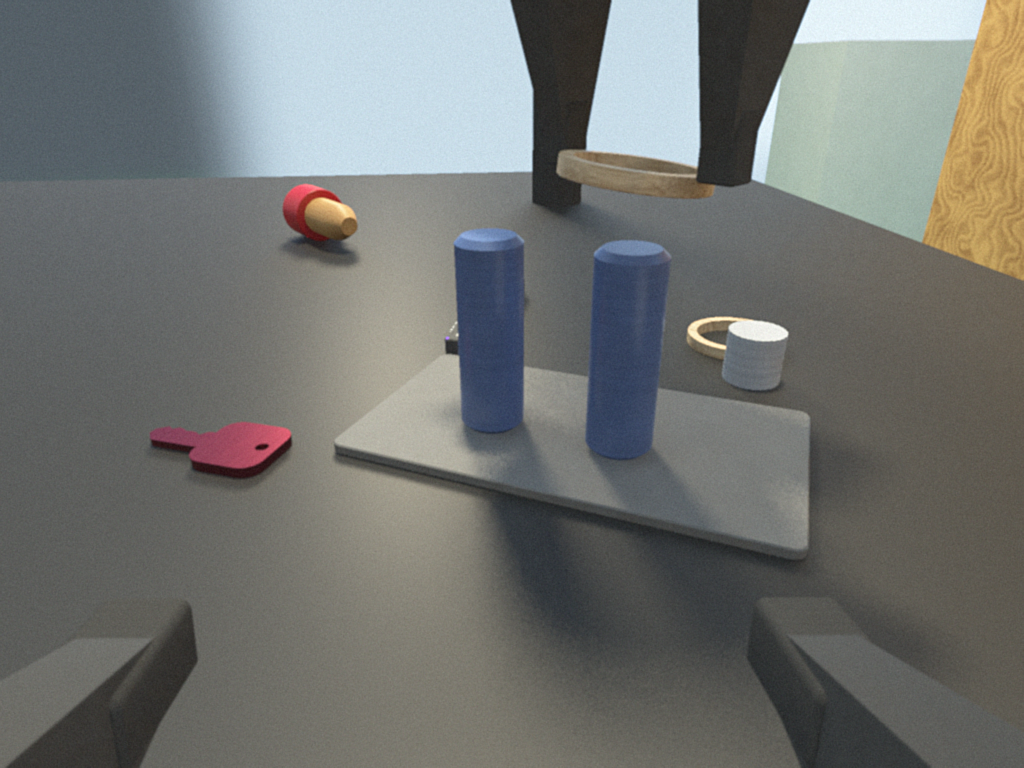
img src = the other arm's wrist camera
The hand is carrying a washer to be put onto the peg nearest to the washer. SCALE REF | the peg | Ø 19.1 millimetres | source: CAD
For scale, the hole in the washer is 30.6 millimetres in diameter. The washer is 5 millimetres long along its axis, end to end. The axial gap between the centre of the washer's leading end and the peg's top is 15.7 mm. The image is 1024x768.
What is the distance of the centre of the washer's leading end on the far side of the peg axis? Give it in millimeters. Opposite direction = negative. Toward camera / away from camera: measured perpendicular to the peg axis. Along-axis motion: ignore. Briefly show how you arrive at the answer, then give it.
Lower end at [633, 182], peg at [632, 247]
Gap along the axis ≈ 15.7 mm
Pushed straight on, it lands at [629, 248]
Its miss has a component of 0.5 px toward the camera
Scale that way ≈ 1.0 px/mm
Offset = 0.5 / 1.0 = 0.5 mm
So: -0.5
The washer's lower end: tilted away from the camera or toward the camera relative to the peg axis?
toward
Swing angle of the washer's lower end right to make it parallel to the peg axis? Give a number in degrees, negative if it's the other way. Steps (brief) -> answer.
Lower end at [633, 182]
10 mm back along its center line: [642, 138]
If it were straight, that would be at [637, 138]
The difference has a component of 5.1 px right
At about 4.38 px/mm, that's 5.1 / 4.38 = 1.2 mm
Its top leans asin(1.2 / 10) = 7° that way, so its lower end points left
So: 7
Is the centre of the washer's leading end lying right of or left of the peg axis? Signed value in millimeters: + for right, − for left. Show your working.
Lower end at [633, 182], peg at [632, 247]
Gap along the axis ≈ 15.7 mm
Pushed straight on, it lands at [629, 248]
Its miss has a component of 3.5 px left
Scale that way ≈ 4.07 px/mm
Offset = 3.5 / 4.07 = 0.9 mm
So: -0.9
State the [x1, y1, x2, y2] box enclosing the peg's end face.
[602, 240, 663, 255]
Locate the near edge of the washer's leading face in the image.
[633, 194]
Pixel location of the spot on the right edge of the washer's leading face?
[712, 194]
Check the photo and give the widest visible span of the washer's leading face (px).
157
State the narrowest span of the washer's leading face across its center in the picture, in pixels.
21
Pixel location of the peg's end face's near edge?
[632, 255]
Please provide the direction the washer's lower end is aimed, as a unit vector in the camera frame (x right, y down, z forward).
[-0.11, 0.90, 0.43]
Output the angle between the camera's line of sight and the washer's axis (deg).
83
